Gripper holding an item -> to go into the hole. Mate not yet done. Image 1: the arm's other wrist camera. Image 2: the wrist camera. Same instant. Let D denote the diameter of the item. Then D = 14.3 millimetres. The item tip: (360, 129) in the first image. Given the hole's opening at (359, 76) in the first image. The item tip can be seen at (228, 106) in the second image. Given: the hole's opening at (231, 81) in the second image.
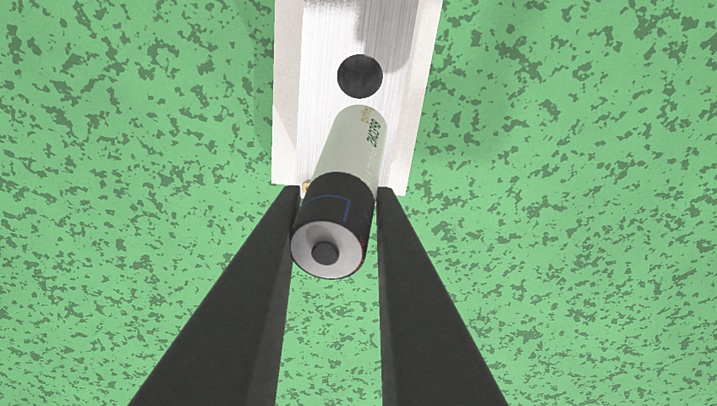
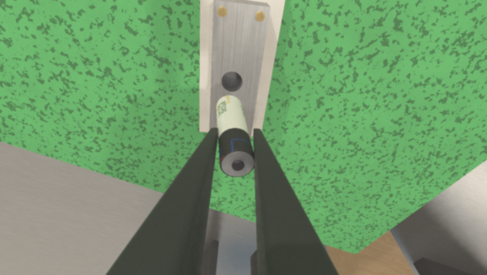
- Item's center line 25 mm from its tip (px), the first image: (346, 179)
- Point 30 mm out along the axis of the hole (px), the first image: (360, 116)
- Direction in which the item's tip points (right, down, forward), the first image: [0.13, -0.55, 0.82]
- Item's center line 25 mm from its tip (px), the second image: (232, 130)
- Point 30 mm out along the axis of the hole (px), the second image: (229, 100)
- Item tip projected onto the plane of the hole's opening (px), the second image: (231, 81)
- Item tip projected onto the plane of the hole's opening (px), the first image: (359, 77)
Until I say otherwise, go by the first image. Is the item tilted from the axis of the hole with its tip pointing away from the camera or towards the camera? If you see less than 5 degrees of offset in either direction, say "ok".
ok
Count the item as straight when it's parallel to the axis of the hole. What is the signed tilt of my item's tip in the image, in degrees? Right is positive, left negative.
7°
